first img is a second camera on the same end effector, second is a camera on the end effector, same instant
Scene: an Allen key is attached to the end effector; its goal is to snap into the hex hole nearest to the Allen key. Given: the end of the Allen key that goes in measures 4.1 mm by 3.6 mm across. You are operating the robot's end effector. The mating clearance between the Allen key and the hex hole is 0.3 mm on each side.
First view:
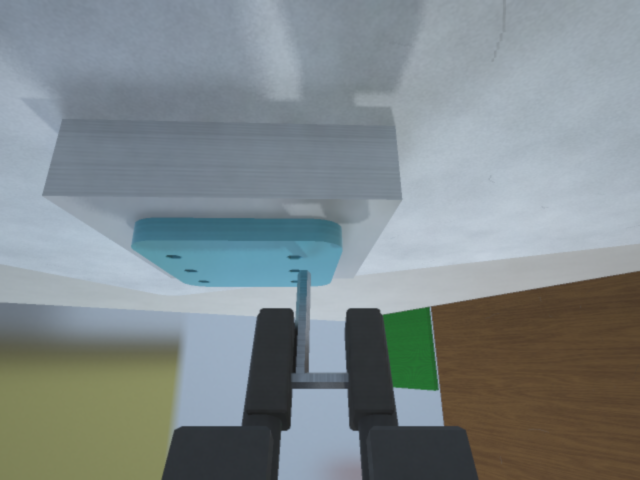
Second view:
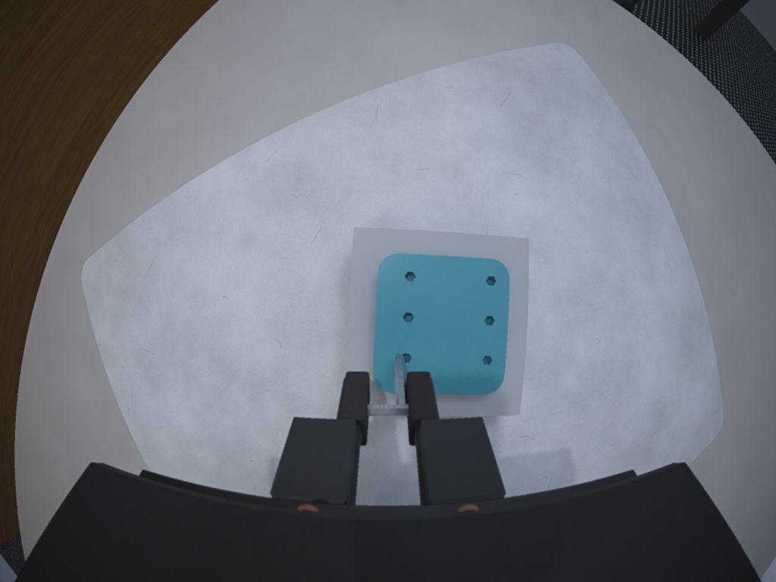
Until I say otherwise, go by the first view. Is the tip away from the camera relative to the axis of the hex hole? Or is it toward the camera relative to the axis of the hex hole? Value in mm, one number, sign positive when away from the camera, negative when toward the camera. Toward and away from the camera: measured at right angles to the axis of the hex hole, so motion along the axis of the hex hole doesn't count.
1
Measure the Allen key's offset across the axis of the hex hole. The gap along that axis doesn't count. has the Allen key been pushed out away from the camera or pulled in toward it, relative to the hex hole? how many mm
pushed out away from the camera, 1 mm
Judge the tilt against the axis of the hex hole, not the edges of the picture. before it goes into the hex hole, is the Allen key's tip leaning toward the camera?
no
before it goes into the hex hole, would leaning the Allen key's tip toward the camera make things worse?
no
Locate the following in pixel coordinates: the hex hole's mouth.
(294, 257)
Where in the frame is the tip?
(304, 273)
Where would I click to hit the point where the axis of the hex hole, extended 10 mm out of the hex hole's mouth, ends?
(294, 288)
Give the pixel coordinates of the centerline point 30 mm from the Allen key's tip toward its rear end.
(300, 365)
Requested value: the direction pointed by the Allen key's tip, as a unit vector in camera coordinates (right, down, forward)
[0.00, -0.72, 0.69]
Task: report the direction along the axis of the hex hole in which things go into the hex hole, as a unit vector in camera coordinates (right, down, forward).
[-0.01, -0.95, 0.32]
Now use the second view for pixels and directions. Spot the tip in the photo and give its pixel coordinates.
(399, 357)
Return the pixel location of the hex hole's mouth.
(406, 358)
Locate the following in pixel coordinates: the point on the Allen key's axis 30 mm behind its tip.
(401, 403)
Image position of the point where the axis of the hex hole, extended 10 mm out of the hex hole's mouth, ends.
(407, 361)
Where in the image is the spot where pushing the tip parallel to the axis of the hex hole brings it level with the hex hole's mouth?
(399, 355)
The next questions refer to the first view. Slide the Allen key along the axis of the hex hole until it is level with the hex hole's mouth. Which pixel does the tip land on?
(304, 258)
